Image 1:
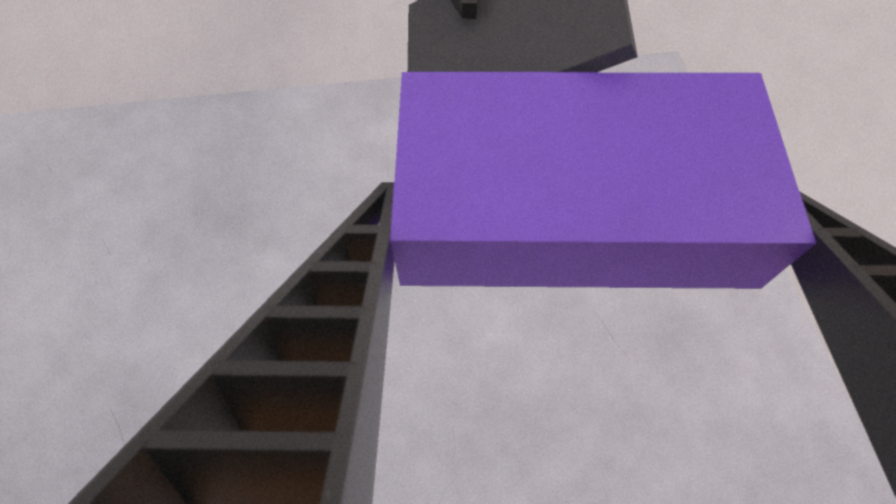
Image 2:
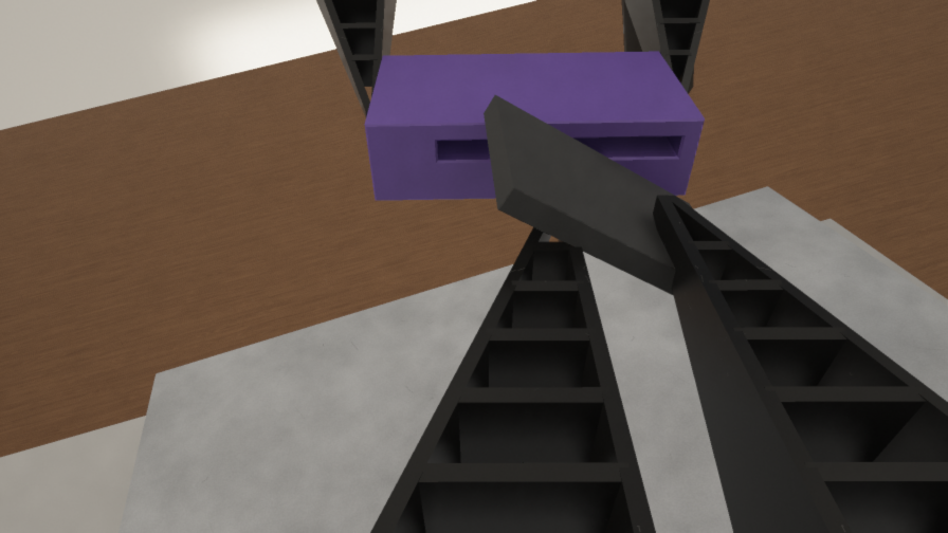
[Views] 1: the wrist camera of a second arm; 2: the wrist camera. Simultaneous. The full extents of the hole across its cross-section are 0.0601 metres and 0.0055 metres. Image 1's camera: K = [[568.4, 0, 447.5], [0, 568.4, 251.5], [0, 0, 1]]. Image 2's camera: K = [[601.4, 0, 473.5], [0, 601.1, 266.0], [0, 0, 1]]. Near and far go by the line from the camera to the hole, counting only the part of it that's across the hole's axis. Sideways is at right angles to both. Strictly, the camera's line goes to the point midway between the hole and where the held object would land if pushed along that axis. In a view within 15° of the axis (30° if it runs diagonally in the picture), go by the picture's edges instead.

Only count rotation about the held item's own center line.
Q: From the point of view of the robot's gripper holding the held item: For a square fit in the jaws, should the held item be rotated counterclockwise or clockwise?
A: counterclockwise
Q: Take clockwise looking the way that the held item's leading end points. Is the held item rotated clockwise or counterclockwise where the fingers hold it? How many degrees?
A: clockwise, 30.6°
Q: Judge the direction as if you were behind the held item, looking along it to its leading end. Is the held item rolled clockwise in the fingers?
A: yes
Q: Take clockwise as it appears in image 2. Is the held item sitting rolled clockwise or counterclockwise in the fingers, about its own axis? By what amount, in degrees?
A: clockwise, 30.6°
